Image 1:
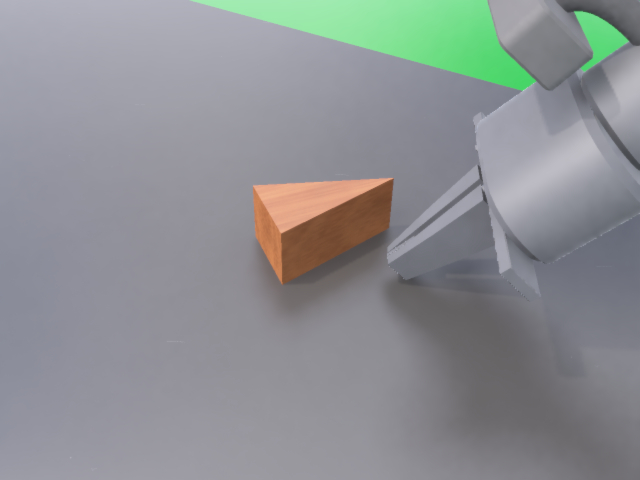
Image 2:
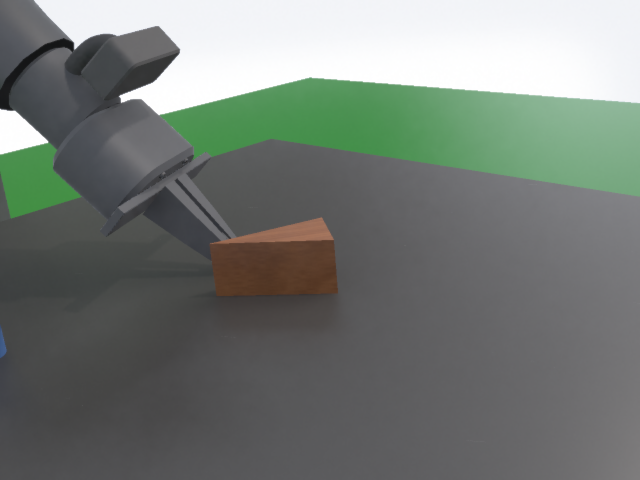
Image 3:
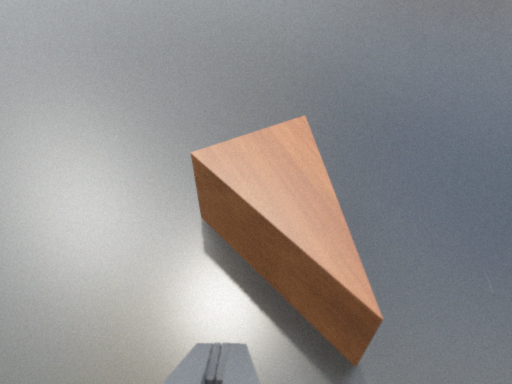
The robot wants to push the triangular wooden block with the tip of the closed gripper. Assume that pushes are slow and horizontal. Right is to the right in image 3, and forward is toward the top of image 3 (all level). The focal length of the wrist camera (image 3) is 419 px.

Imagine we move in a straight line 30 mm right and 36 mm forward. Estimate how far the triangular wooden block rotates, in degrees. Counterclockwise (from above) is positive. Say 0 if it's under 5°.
29

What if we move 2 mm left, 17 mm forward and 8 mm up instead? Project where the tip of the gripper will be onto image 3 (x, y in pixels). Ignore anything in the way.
[216, 302]

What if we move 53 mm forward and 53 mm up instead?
[220, 107]
